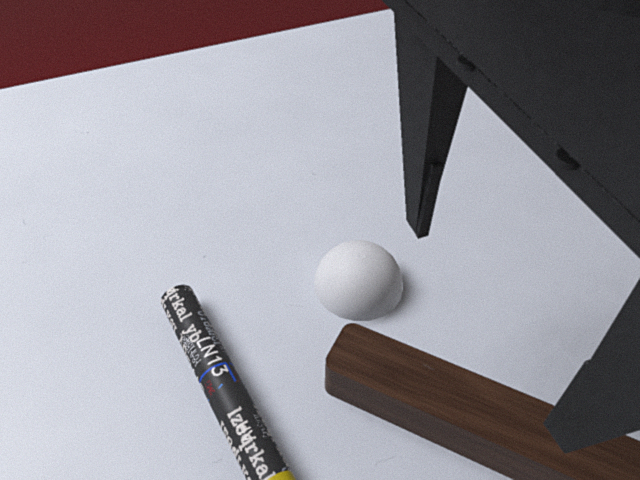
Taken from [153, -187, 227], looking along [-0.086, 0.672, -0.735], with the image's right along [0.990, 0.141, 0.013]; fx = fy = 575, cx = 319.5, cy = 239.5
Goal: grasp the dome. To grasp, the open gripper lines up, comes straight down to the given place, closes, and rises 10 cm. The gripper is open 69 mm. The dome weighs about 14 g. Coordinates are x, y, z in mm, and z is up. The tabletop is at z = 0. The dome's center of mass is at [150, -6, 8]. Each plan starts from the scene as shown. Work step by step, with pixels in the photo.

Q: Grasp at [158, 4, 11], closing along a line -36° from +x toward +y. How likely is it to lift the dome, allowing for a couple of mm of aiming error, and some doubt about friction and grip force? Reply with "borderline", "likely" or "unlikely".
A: Open fingertips: [327, 221] and [433, 294]
Their height above the table: 11 mm
Way in: clear.
The fingers overlap it by 8 mm from their tips.
They meet a corner or a slope.
That's too steep for friction to hold.
Answer: unlikely

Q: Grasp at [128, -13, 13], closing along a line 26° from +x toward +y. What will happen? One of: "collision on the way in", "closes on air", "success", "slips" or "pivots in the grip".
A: Open fingertips: [244, 289] and [381, 255]
Their height above the table: 13 mm
Way in: a finger hits the dome at [383, 251].
Answer: collision on the way in
